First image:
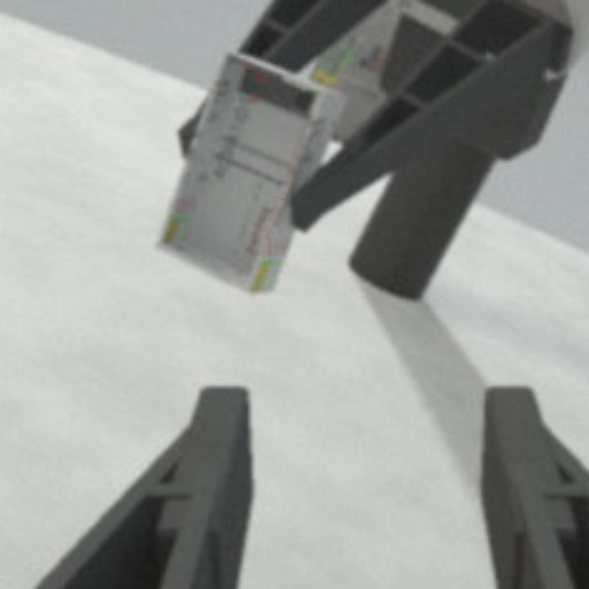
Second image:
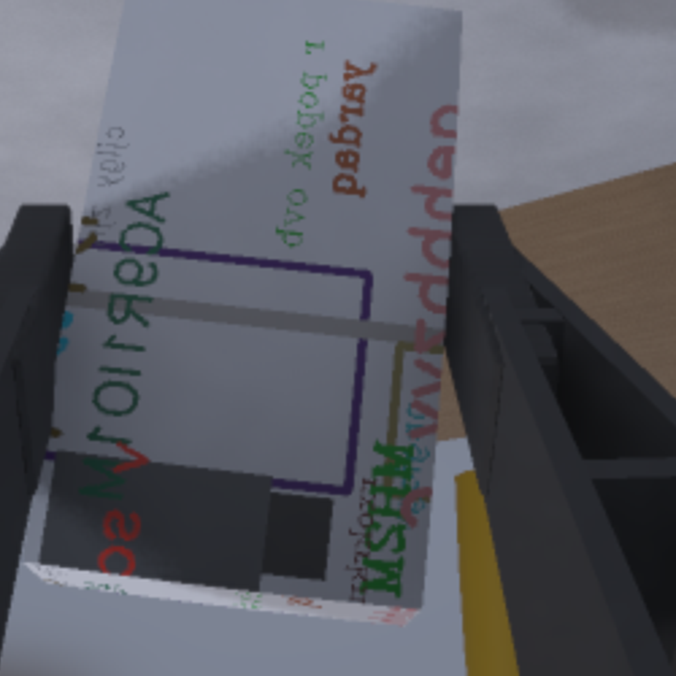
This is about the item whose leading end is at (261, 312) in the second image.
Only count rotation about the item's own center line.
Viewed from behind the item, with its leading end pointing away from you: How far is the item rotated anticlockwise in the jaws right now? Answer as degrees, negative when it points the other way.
-7
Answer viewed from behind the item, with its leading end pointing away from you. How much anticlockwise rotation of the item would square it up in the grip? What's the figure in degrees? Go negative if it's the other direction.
7
